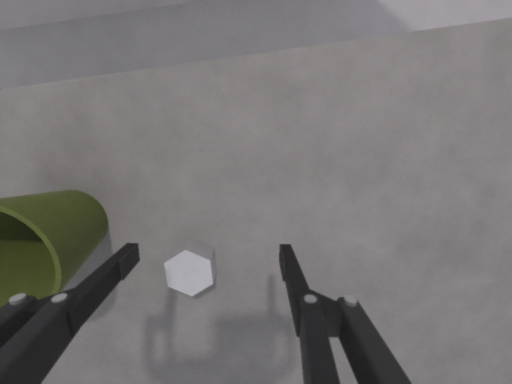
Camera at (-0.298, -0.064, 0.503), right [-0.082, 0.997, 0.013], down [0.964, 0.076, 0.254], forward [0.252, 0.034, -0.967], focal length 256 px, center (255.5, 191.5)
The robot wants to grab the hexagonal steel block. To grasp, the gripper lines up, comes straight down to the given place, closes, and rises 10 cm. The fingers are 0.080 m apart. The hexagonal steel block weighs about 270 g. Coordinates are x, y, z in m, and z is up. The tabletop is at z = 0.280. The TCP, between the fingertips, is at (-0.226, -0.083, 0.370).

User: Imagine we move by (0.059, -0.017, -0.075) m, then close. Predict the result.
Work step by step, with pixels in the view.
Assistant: Open fingertips: (157, 269) and (245, 270)
Their height above the table: 0.015 m
Way in: clear.
The fingers overlap it by 0.010 m from their tips.
Width at the pads: 0.040 m
Once gripped, the pads press on it head-on.
Weight: about 270 g
Center of mass: (192, 265), 0.003 m horizontally from the middle of where it's gripped
The pads can hold that.
Answer: It's held firmly, and lifts cleanly.

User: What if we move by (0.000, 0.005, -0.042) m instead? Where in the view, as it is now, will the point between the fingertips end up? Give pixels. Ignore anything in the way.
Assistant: (225, 224)

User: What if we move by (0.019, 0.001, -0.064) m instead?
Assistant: (222, 236)

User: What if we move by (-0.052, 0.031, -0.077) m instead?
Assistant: (265, 151)

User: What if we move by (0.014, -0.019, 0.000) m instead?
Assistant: (175, 270)
